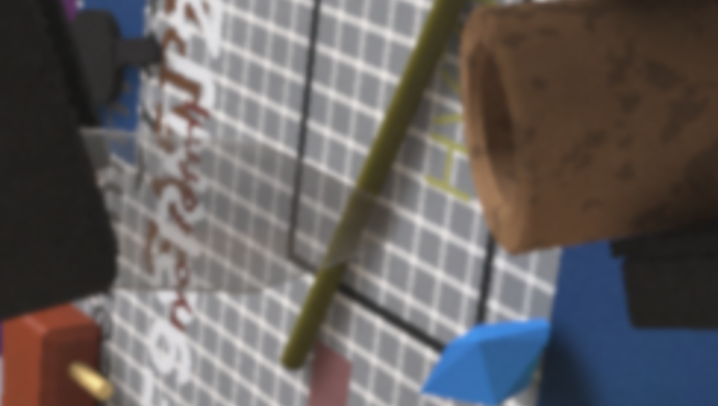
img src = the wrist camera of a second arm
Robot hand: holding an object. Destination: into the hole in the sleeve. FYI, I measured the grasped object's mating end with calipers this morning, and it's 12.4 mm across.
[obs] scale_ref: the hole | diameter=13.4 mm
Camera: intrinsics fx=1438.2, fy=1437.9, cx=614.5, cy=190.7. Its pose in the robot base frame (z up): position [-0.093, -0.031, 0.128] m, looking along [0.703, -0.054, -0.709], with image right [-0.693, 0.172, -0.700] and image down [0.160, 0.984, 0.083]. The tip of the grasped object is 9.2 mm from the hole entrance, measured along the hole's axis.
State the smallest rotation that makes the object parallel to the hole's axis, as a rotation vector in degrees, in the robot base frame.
[-10, 7, 5]

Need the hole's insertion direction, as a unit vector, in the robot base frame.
[-0.46, 0.00, -0.89]

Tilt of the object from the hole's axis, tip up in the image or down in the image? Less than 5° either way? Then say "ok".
down

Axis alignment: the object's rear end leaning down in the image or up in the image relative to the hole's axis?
up

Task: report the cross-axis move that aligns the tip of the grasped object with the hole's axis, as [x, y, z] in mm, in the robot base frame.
[-2.2, -6.3, 1.1]

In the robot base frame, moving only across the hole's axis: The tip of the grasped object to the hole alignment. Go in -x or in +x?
-x

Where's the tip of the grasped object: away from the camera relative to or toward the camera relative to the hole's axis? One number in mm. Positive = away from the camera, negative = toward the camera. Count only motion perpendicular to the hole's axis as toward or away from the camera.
1.9

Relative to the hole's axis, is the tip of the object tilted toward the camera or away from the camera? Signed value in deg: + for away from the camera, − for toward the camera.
5.6

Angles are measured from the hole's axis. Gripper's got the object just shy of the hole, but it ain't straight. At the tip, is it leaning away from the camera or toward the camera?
Away

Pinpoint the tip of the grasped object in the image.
(391, 224)

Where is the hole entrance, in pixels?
(490, 132)

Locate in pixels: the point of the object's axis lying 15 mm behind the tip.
(208, 215)

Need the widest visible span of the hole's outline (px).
157

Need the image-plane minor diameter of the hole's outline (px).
37

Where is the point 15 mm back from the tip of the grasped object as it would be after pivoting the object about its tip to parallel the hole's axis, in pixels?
(208, 253)

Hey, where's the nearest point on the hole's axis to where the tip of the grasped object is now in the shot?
(383, 147)

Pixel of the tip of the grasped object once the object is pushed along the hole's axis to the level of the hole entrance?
(496, 208)
